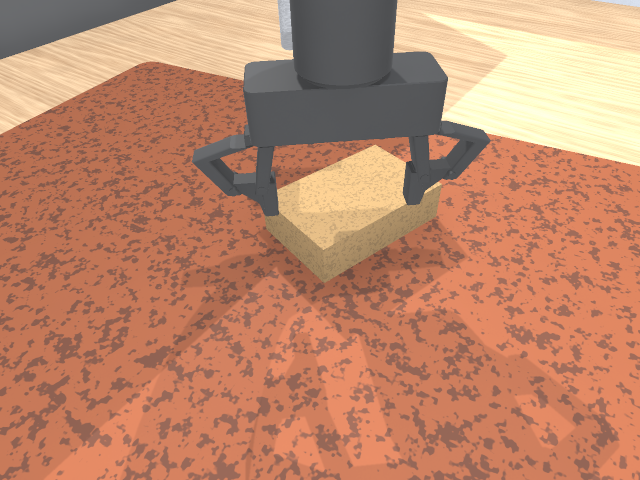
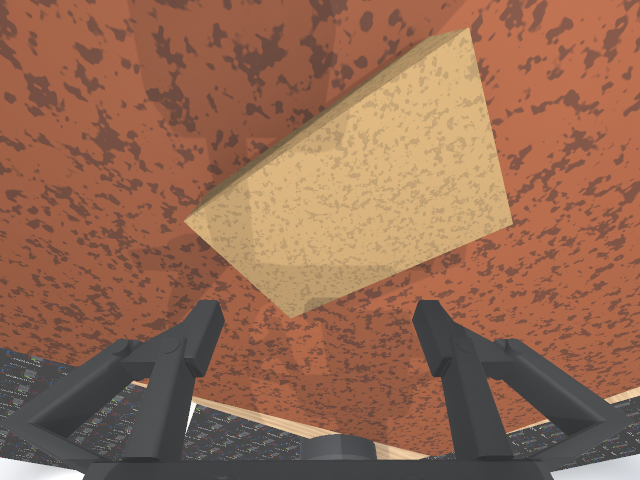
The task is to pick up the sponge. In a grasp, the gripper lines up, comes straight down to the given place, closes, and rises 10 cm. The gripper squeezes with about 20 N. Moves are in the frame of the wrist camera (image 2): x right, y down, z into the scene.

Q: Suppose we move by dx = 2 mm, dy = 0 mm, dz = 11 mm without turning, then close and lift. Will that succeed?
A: No.

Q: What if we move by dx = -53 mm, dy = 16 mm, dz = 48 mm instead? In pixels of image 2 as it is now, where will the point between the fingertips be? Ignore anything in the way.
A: (226, 314)
